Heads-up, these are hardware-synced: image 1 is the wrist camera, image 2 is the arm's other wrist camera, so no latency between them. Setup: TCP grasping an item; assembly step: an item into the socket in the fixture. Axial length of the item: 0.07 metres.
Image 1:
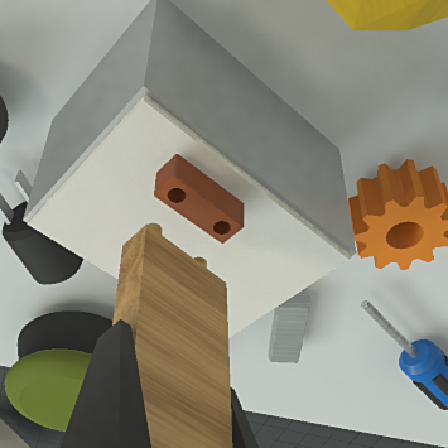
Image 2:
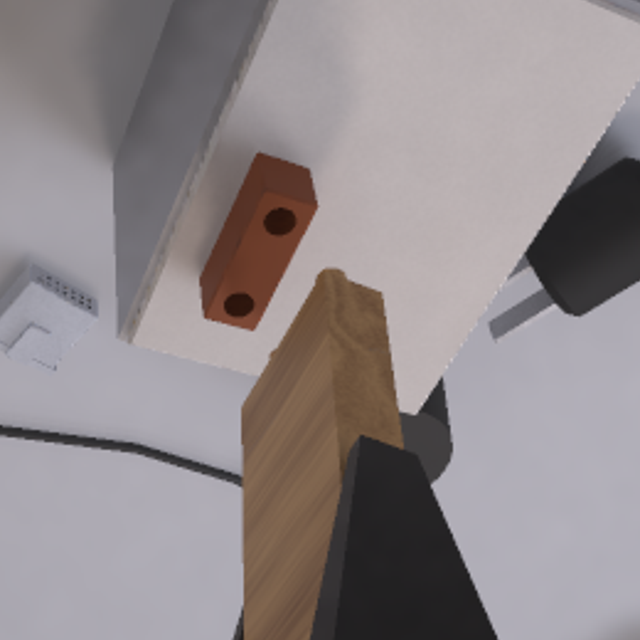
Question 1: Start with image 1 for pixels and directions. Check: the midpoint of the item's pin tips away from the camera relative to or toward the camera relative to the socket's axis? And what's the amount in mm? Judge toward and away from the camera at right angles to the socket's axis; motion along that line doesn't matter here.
Away, 5.0 mm
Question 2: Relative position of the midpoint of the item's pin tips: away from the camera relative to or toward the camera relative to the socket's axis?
Away
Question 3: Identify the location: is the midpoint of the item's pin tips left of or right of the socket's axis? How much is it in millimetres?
Left, 5.6 mm
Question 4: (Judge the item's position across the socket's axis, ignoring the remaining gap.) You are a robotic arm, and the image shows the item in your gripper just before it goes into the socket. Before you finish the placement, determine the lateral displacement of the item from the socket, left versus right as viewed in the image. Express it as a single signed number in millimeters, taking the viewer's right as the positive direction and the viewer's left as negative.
-5.6 mm
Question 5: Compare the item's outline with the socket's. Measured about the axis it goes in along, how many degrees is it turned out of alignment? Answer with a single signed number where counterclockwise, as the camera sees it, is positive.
-1.8 degrees
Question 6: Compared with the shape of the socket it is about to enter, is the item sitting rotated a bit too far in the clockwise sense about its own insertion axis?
Yes
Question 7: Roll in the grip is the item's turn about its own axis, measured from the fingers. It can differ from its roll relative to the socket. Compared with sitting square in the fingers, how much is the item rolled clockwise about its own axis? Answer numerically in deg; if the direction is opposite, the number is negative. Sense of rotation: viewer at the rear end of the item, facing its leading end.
0.1
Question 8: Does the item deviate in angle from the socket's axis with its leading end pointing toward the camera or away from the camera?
Away
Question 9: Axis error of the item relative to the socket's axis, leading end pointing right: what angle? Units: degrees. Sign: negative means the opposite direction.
-1.3
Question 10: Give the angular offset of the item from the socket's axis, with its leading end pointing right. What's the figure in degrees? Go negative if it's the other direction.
-1.3
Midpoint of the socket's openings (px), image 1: (199, 212)
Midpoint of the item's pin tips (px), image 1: (176, 245)
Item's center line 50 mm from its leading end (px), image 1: (170, 392)
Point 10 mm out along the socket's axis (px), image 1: (198, 237)
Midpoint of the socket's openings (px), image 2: (259, 264)
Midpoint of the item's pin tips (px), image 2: (306, 317)
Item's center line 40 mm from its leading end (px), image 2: (320, 520)
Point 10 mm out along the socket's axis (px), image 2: (265, 306)
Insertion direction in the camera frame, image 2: [-0.12, -0.73, 0.67]
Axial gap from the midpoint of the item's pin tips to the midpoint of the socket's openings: 8.2 mm
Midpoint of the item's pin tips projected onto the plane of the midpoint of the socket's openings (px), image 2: (300, 283)
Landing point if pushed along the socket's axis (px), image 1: (178, 225)
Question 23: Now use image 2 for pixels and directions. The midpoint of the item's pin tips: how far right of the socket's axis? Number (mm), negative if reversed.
5.7
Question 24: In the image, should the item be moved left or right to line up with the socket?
Left
